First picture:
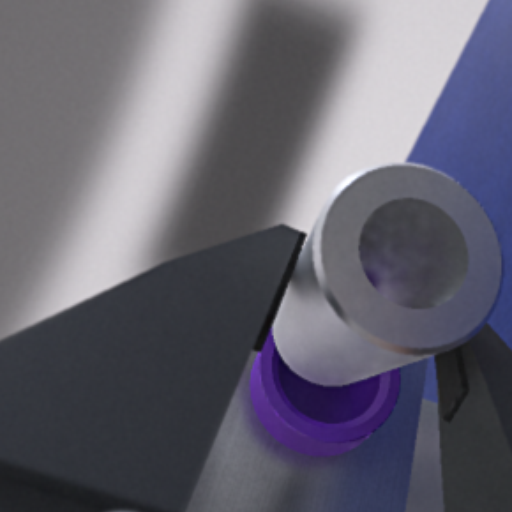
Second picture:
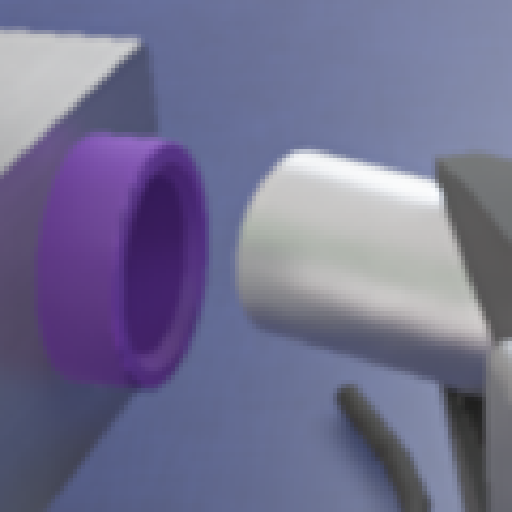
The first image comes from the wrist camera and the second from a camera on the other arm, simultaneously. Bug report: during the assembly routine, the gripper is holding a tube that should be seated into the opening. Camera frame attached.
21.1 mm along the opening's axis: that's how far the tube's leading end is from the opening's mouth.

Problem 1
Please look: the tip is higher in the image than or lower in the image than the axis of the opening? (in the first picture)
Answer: Higher

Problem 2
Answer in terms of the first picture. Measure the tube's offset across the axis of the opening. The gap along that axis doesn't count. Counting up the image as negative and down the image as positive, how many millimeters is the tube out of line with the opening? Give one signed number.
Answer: -1.0 mm

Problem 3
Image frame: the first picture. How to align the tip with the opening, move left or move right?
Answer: Right

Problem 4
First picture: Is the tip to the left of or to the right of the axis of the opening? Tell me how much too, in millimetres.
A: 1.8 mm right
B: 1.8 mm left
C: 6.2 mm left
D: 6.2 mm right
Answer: C

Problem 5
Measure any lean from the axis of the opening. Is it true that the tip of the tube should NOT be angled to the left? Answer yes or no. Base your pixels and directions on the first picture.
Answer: no

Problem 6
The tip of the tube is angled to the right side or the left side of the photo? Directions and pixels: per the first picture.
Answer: It is angled to the right side.

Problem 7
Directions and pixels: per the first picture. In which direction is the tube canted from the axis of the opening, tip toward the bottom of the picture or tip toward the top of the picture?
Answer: Up
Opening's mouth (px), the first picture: x=333, y=367
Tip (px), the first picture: x=333, y=323
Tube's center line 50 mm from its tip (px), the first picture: x=402, y=263
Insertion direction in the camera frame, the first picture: [-0.36, 0.55, 0.75]
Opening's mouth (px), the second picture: x=164, y=266
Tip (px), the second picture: x=293, y=243
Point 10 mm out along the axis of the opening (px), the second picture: x=226, y=272
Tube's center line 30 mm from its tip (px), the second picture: x=464, y=290
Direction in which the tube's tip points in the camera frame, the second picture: [-0.85, -0.24, 0.46]
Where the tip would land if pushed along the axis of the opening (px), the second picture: x=160, y=230
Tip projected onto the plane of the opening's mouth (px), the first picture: x=310, y=360
